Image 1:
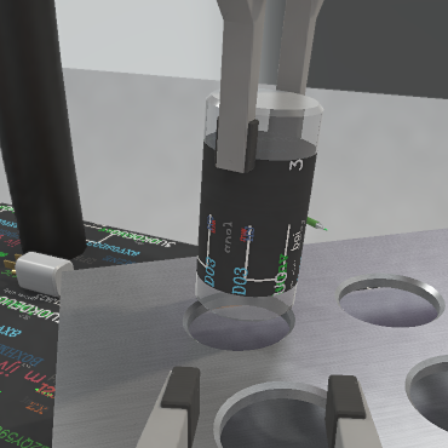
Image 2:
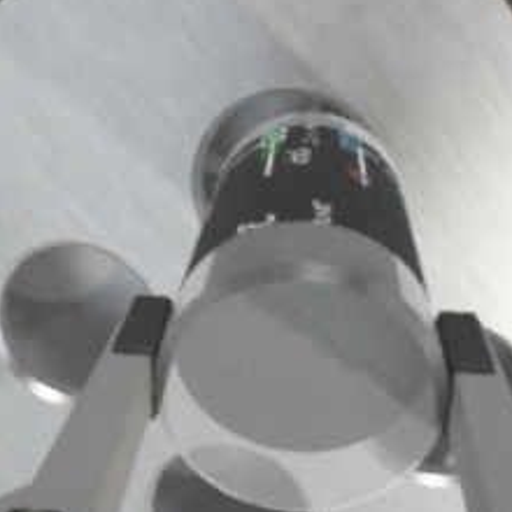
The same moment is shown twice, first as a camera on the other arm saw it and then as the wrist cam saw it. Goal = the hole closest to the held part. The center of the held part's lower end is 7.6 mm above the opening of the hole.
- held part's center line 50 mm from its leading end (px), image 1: [255, 191]
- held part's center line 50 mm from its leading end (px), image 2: [304, 291]
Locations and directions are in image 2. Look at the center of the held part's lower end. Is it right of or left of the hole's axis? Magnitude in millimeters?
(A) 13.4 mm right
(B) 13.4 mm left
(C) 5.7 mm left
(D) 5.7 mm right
D
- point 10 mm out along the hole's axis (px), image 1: [238, 299]
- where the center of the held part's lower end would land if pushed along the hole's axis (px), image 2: [310, 190]
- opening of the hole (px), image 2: [288, 187]
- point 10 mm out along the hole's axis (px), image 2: [284, 198]
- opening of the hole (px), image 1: [238, 318]
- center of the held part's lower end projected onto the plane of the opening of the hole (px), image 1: [244, 312]
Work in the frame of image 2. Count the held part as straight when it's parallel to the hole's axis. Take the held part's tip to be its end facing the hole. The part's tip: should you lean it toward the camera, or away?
away
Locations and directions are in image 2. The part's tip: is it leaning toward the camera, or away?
toward
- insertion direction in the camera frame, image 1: [0.02, 0.85, 0.52]
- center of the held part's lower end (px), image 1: [244, 298]
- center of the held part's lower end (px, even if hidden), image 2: [308, 198]
